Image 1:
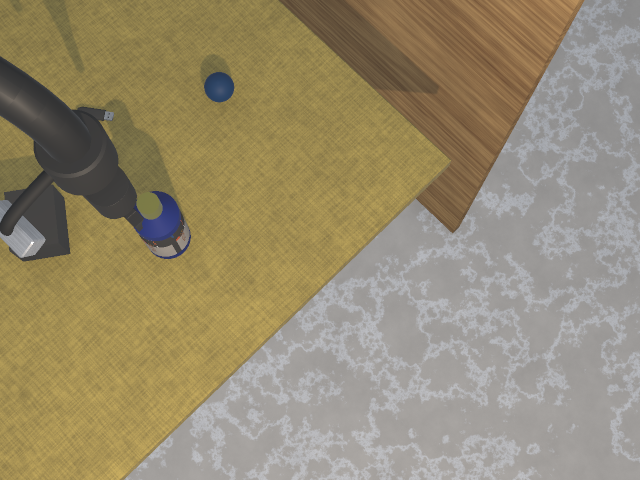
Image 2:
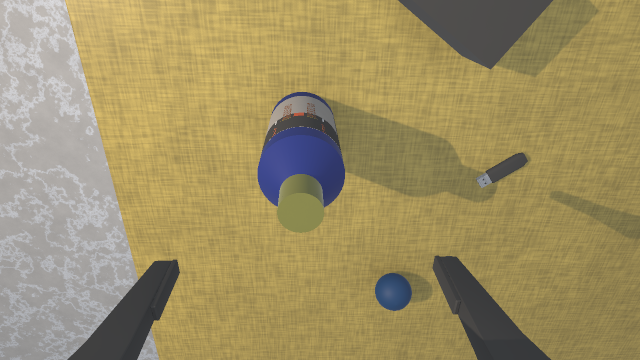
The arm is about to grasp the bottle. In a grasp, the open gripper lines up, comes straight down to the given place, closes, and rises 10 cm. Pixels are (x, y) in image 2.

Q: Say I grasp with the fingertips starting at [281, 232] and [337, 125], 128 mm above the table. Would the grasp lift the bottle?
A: Yes.
